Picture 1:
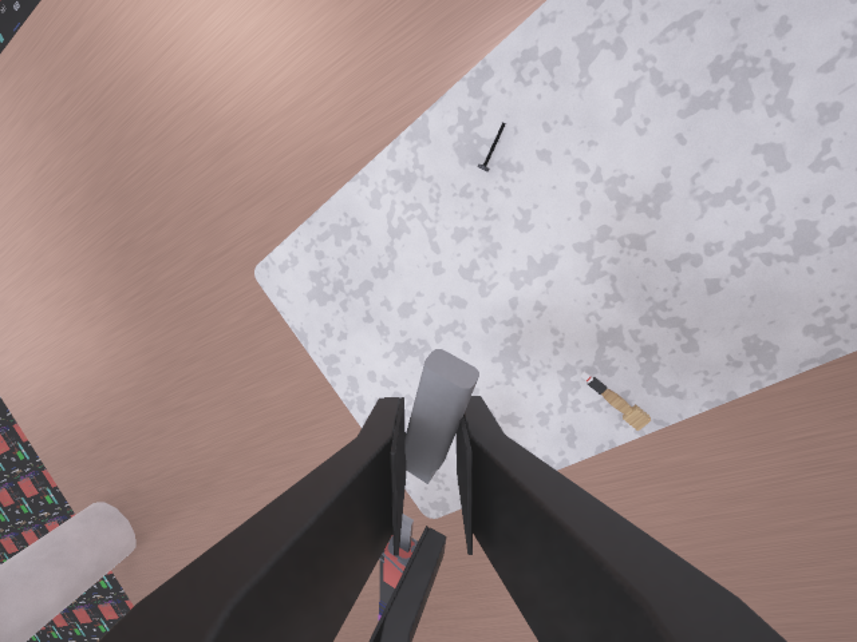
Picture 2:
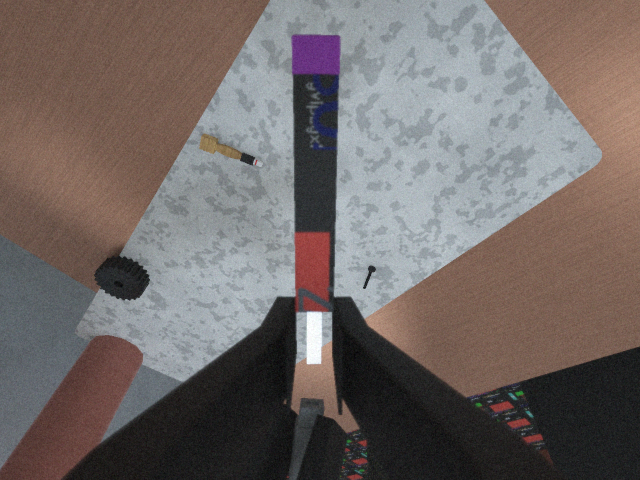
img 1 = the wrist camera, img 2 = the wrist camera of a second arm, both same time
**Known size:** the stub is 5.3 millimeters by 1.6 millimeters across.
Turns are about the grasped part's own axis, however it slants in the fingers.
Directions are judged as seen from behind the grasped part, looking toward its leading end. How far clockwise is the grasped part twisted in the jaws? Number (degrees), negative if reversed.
31.0
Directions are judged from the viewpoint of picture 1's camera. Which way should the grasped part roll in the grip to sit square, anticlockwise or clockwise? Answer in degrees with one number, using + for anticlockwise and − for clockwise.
31.0
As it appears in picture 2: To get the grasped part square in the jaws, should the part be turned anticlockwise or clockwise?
clockwise
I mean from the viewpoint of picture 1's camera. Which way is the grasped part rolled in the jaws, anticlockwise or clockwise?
clockwise
